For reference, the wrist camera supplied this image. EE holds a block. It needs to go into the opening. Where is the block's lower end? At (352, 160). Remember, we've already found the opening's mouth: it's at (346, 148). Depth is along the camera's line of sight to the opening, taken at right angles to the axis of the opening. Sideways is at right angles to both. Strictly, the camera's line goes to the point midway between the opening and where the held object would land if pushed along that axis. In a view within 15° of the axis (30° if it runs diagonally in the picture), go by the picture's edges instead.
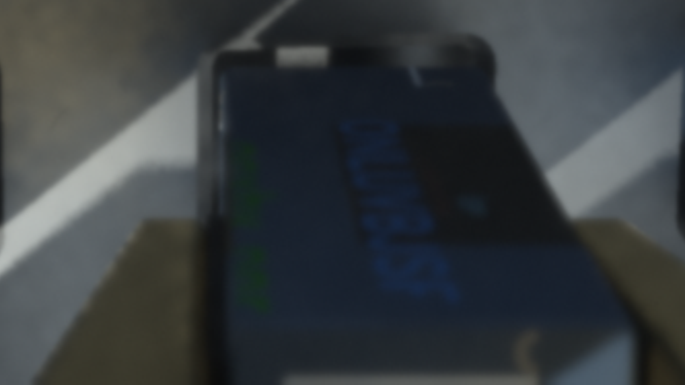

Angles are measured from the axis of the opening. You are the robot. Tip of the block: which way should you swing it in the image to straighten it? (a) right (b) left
b
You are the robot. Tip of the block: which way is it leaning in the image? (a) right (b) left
a
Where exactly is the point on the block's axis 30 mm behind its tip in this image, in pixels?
(396, 329)
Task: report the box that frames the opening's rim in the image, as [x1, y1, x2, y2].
[213, 48, 480, 247]
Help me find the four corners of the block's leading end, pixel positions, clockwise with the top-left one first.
(221, 65), (486, 65), (482, 252), (220, 252)
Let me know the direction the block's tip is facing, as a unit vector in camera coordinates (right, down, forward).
[0.00, -0.14, 0.99]
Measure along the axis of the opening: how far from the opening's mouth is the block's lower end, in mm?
3.1 mm
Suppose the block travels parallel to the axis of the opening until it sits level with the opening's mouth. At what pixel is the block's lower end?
(346, 147)
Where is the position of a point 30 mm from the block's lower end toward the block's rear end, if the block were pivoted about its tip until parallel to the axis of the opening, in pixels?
(432, 328)
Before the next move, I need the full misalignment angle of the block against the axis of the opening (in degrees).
4°
